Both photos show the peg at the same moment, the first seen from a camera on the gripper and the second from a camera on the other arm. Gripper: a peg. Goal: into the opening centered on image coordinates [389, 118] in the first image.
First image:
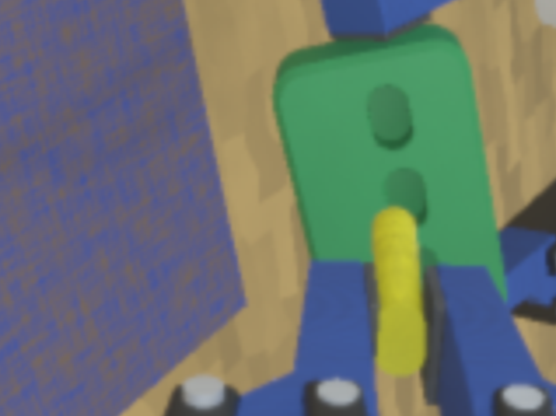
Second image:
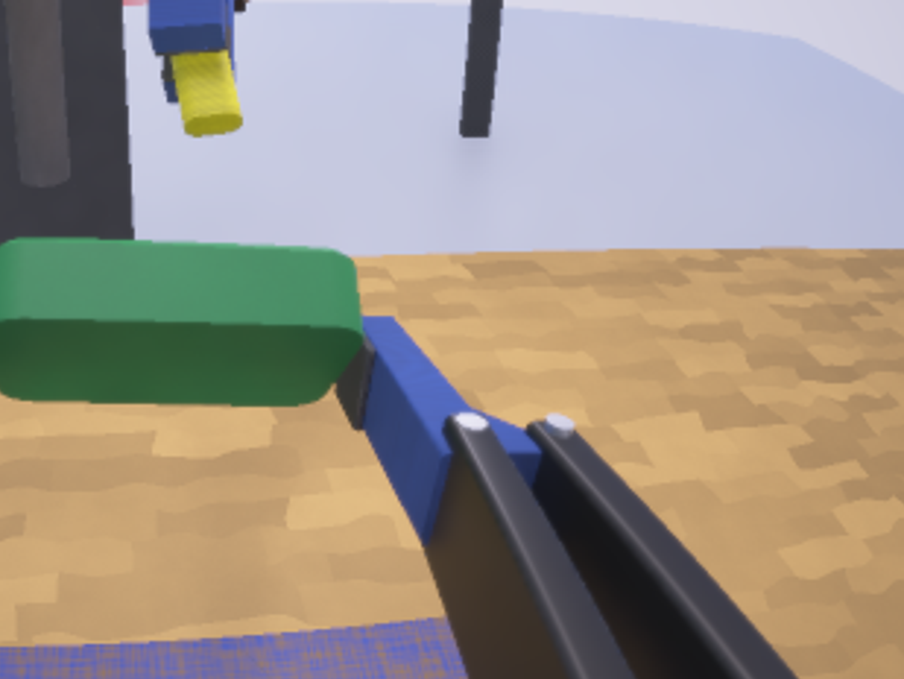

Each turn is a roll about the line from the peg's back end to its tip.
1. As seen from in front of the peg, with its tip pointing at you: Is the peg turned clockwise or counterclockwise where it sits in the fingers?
clockwise
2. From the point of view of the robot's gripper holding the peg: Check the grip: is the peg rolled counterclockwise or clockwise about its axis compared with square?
counterclockwise
